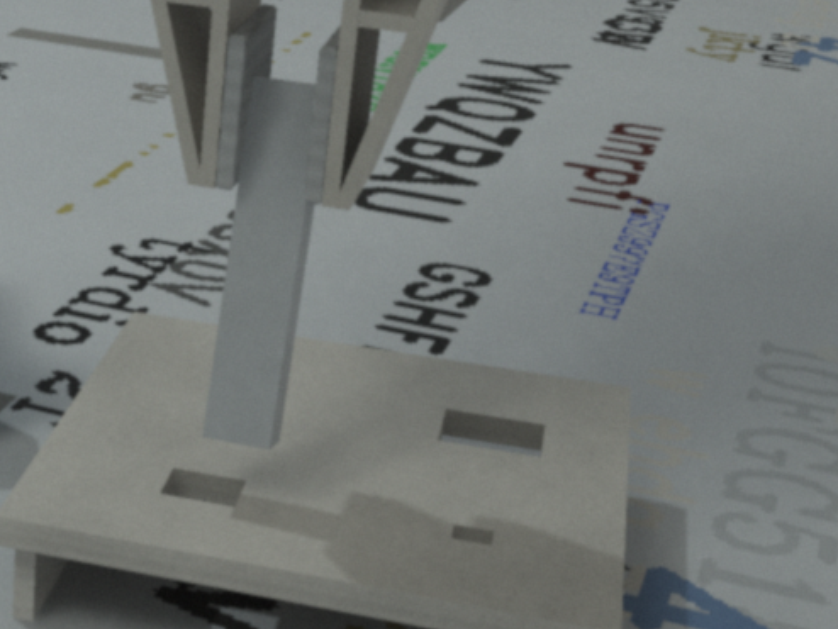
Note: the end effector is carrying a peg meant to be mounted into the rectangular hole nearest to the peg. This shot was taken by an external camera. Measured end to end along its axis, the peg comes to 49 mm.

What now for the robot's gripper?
Tilt the peg's top 3.4° left and 14.3° closer to the camera, pivoting on its lower end. Twist it 2.8° counterclockwise, as seen from its top. Move the peg 5 mm left and 2 mm farther from the camera. Then guide it straight in.
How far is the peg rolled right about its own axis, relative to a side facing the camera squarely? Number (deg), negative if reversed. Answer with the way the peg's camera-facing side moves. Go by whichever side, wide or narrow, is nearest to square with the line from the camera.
-10.9
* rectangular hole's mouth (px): [203, 487]
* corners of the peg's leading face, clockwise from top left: [202, 436], [213, 428], [279, 441], [269, 450]
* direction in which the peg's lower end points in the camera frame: [-0.12, 0.98, 0.15]
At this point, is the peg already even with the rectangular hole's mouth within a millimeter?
no
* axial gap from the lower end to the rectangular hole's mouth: 9 mm
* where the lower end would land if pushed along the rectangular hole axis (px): [236, 496]
